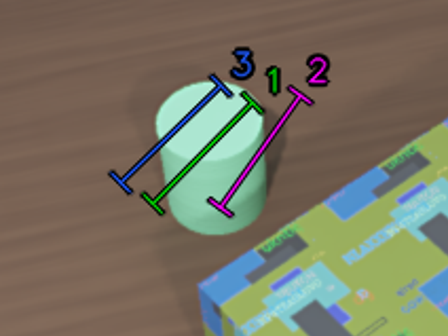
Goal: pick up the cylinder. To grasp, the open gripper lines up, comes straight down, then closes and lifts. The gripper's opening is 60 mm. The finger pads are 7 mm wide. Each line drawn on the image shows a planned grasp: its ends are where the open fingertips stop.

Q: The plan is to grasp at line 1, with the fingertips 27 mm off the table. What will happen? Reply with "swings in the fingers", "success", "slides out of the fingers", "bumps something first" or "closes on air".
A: success
